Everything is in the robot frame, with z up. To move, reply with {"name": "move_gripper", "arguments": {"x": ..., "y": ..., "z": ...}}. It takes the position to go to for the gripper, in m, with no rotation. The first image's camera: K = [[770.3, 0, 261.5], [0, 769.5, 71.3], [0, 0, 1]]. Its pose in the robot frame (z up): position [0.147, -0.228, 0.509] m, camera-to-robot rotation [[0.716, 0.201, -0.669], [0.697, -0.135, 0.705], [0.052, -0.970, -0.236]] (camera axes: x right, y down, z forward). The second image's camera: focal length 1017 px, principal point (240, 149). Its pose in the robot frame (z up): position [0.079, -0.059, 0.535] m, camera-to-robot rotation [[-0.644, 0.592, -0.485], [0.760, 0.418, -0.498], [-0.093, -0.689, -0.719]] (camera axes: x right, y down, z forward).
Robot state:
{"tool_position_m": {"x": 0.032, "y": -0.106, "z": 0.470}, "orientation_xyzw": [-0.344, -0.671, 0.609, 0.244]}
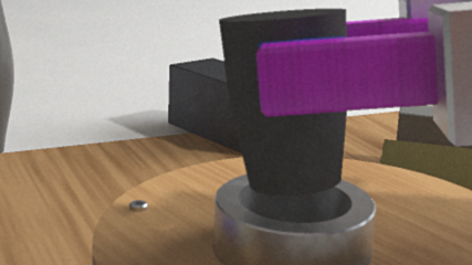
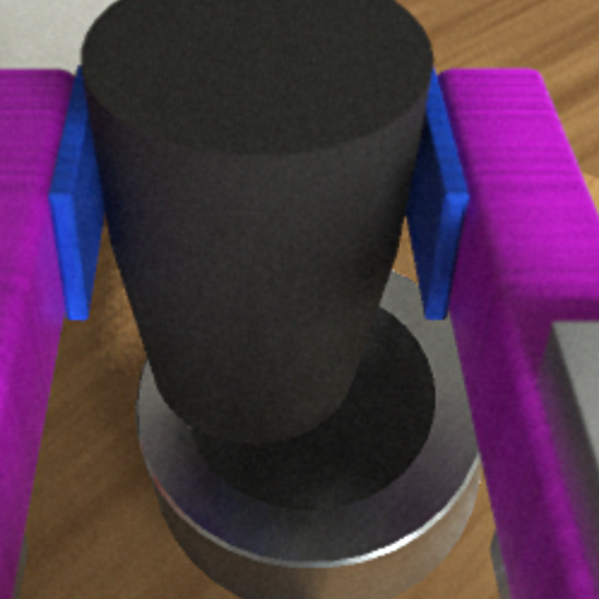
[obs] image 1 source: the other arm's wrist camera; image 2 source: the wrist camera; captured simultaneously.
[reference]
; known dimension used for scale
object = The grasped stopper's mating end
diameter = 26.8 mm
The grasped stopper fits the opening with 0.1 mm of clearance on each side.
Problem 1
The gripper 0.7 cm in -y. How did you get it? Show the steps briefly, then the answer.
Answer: Now at {"x": 0.032, "y": -0.106, "z": 0.470}
Move by {"x": 0.000, "y": -0.007, "z": 0.000}
x: 0.032 + 0.000 = 0.032
y: -0.106 - 0.007 = -0.113
z: 0.470 + 0.000 = 0.470
Answer: {"name": "move_gripper", "arguments": {"x": 0.032, "y": -0.113, "z": 0.470}}
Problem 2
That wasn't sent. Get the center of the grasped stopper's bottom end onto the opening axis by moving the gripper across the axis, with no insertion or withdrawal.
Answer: {"name": "move_gripper", "arguments": {"x": 0.029, "y": -0.102, "z": 0.470}}
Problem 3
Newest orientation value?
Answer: [-0.344, -0.671, 0.609, 0.244]
